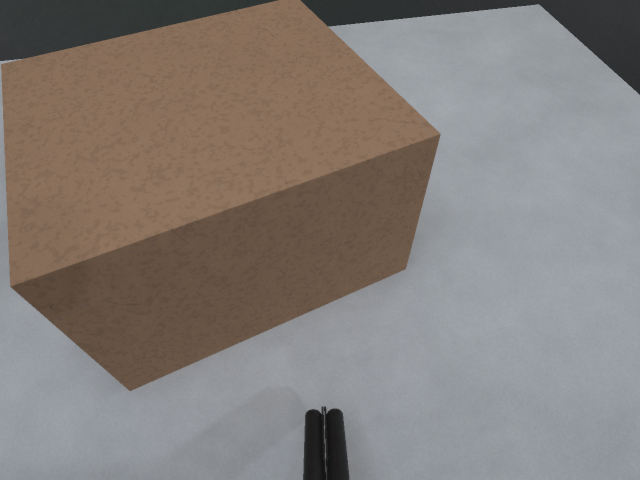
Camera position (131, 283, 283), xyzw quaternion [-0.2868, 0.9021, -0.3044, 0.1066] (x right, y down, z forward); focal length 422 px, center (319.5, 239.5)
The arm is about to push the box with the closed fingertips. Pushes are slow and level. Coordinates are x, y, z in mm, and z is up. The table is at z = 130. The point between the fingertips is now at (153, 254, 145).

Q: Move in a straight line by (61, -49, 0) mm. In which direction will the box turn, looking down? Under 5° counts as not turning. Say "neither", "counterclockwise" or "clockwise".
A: counterclockwise

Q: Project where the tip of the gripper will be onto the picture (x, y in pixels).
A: (273, 231)

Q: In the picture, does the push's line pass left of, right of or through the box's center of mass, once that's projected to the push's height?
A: Right of it

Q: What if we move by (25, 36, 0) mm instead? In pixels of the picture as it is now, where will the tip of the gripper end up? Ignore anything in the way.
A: (183, 474)

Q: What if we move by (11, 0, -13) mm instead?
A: (297, 410)
